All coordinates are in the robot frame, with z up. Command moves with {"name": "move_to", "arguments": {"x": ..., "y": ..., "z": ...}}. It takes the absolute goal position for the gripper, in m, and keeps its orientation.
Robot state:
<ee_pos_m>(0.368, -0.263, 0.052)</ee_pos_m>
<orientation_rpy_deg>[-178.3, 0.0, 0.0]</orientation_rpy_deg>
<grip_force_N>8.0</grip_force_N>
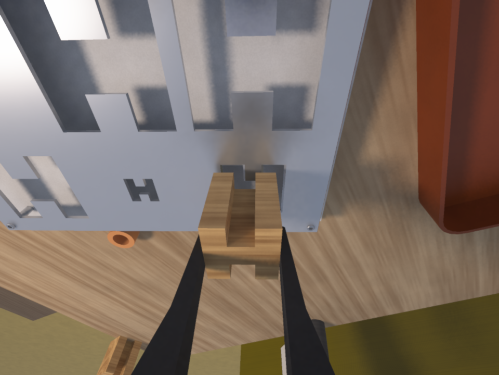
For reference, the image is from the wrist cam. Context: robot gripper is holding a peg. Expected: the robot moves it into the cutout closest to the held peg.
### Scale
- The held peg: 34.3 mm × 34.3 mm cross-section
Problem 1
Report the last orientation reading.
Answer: [-178.3, 0.0, 0.0]
